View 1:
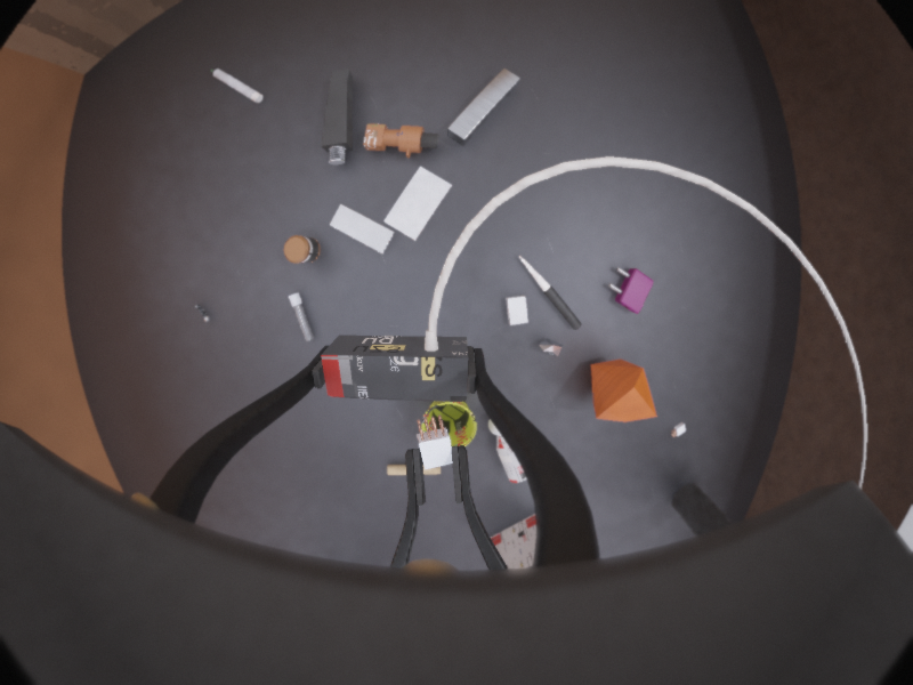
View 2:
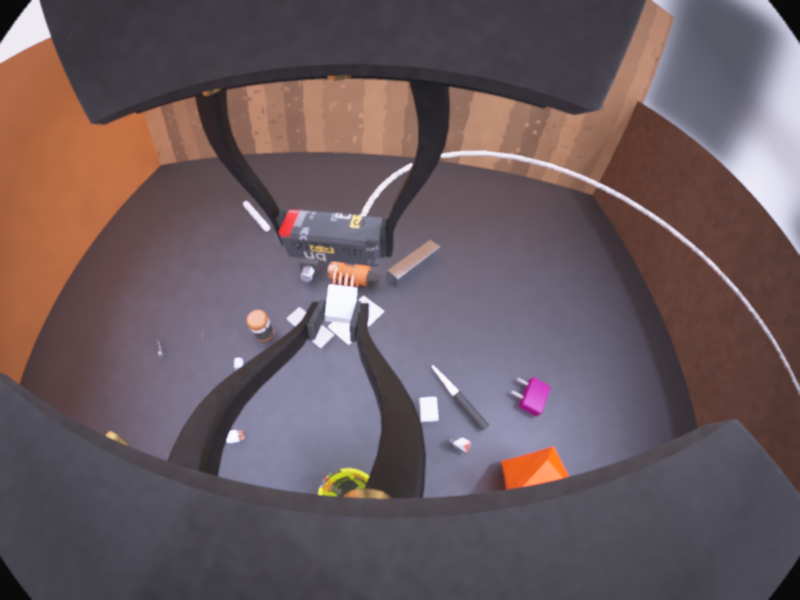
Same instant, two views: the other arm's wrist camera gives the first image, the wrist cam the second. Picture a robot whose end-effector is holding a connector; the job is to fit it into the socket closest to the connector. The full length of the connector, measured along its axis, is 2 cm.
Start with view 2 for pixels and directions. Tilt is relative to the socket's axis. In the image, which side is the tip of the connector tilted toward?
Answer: Left
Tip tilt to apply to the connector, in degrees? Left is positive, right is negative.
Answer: -8°
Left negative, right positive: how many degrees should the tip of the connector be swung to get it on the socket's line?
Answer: 8°
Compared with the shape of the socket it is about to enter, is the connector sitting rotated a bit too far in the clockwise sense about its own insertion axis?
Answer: Yes
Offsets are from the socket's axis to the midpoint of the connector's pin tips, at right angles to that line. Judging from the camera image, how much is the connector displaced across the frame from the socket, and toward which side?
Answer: 1 mm toward the left
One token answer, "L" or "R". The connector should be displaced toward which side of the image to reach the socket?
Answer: R
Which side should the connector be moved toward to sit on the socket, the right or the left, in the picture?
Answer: right
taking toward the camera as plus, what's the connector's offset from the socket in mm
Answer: -1 mm
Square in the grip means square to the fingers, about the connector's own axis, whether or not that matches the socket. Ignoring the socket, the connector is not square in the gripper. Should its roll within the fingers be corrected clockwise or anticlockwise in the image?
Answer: Anticlockwise
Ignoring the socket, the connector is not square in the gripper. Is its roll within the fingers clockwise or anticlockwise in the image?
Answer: Clockwise
